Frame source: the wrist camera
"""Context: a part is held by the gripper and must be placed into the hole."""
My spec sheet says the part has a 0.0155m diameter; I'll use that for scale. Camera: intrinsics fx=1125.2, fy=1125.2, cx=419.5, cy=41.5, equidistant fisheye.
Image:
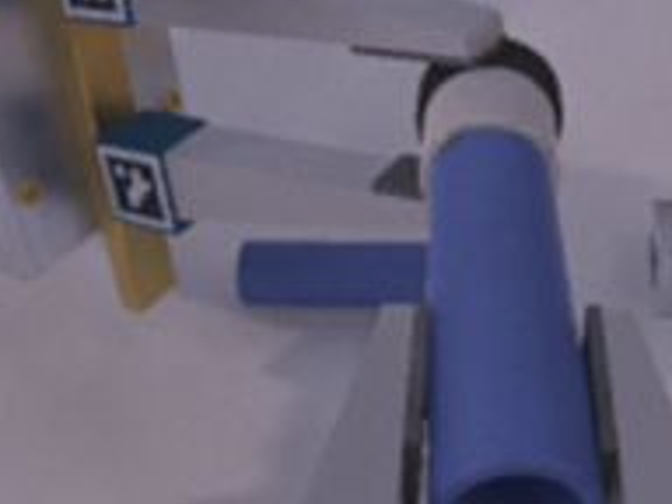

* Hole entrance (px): [489, 180]
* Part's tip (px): [490, 184]
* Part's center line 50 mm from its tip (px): [513, 486]
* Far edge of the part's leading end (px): [490, 234]
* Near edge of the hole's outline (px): [489, 128]
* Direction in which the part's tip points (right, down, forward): [0.01, -0.43, 0.90]
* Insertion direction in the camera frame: [0.05, -0.43, 0.90]
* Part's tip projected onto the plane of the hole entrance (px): [490, 153]

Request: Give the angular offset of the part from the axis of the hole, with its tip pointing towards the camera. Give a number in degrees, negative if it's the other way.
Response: 0

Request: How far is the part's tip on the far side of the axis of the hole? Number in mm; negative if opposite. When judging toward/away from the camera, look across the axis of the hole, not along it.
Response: -4.1

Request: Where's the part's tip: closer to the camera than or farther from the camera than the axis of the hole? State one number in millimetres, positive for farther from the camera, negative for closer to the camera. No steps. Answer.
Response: -4.1

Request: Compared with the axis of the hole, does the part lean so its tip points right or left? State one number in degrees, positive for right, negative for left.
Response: -2
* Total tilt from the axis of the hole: 2°
